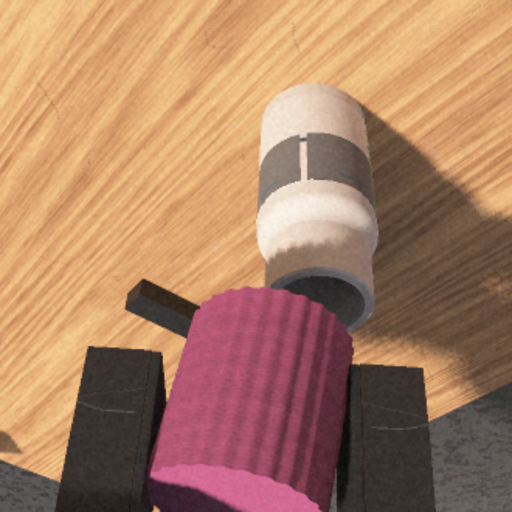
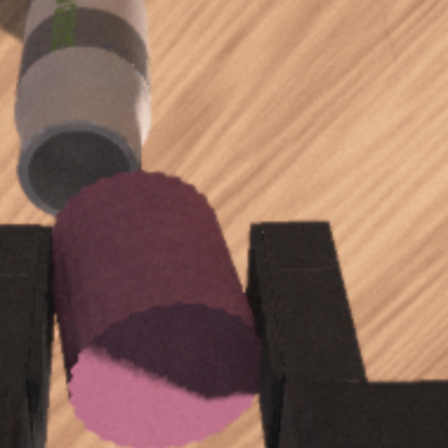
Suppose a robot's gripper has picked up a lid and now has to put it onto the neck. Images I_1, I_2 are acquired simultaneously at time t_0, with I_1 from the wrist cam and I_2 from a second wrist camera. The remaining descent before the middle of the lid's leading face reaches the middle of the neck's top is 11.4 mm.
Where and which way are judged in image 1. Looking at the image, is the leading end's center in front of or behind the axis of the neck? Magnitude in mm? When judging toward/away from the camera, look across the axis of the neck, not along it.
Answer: in front, 5.3 mm
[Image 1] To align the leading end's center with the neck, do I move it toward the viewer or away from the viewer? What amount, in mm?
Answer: away, 5.3 mm
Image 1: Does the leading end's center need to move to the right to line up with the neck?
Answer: yes
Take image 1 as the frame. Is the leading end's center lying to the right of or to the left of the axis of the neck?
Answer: left
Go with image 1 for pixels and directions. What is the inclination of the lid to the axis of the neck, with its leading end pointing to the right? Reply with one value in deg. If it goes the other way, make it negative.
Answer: 9
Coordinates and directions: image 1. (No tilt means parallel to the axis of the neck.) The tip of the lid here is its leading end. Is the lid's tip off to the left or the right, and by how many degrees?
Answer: The right, 9°
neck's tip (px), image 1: (319, 306)
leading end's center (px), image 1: (271, 341)
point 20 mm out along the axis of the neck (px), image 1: (320, 406)
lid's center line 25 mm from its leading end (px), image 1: (239, 483)
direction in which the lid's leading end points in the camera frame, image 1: [0.23, -0.81, 0.53]
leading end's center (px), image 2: (133, 242)
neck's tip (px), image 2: (79, 173)
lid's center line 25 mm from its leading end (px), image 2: (163, 358)
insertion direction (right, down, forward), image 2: [-0.03, -0.57, 0.82]
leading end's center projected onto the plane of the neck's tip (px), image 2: (132, 197)
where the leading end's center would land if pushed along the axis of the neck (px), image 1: (273, 285)
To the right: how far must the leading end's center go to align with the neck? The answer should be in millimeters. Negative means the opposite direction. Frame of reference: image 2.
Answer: -8.4
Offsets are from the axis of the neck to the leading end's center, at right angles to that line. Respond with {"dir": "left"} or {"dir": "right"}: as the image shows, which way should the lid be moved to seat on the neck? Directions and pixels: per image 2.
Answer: {"dir": "left"}
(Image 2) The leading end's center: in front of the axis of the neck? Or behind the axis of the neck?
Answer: behind
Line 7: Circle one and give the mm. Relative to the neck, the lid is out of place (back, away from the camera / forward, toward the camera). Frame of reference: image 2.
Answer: Back, away from the camera, 4.2 mm
